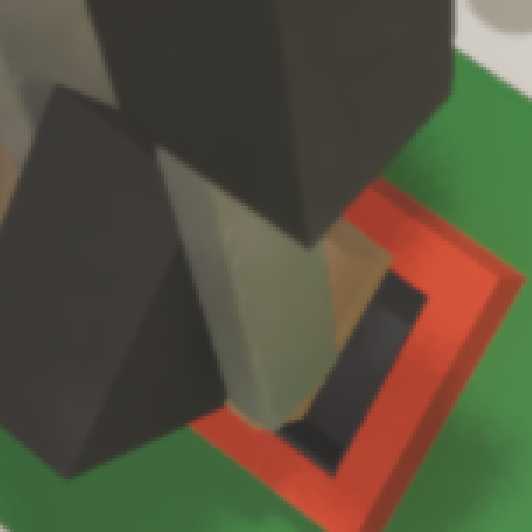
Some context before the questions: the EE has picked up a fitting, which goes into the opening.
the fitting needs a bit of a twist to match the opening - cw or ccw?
ccw
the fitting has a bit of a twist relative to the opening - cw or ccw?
cw
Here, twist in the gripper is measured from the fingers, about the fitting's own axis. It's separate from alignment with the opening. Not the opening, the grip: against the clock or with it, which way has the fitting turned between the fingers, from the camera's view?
with
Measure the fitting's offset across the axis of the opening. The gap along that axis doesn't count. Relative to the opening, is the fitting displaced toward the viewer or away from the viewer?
Toward the viewer
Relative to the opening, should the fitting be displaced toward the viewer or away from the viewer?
Away from the viewer
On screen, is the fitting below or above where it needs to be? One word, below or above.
above
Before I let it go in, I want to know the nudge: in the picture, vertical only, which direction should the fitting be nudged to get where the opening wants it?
Down
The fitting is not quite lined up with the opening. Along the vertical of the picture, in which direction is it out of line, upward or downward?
Upward
